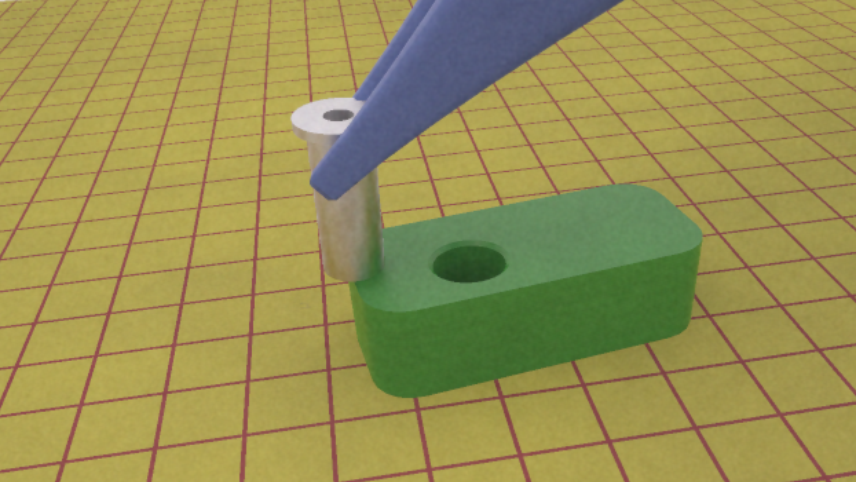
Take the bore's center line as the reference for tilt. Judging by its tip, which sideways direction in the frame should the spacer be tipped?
Right
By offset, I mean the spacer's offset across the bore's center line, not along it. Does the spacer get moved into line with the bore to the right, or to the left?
right
